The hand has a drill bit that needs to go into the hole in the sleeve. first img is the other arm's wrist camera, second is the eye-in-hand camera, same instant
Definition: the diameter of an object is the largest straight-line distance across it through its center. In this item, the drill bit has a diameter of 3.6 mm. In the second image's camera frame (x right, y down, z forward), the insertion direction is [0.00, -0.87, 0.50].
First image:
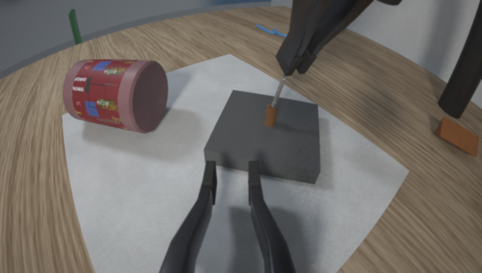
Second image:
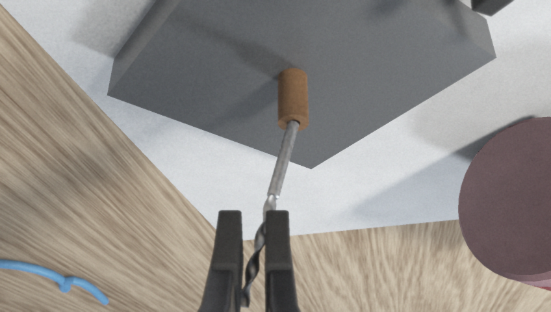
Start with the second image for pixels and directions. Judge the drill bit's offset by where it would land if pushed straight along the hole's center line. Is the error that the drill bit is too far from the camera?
No

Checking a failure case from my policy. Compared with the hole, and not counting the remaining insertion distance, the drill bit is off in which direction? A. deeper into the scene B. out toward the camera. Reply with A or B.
B

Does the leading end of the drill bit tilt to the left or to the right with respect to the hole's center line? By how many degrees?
Right, 14.2 degrees

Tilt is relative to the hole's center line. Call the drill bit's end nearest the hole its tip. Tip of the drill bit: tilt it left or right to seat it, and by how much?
Left by 14.2°

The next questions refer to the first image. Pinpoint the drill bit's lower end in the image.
[272, 107]

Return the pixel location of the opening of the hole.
[272, 106]

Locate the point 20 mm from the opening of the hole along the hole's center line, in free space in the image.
[275, 85]

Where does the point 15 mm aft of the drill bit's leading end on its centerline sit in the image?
[279, 90]

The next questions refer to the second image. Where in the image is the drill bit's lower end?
[293, 123]

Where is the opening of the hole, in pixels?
[293, 123]

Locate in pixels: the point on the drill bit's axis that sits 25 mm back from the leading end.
[272, 197]

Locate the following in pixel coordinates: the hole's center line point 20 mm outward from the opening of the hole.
[294, 183]

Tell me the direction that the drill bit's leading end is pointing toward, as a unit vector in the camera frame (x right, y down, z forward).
[0.25, -0.84, 0.48]

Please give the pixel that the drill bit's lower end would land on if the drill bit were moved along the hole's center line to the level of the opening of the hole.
[293, 121]

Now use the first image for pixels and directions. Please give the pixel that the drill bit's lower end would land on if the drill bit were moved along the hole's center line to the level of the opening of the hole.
[272, 107]

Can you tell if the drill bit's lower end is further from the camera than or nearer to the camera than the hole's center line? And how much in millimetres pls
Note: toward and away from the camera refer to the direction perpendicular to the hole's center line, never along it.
Nearer, 0.8 mm

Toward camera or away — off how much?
0.8 mm toward the camera.
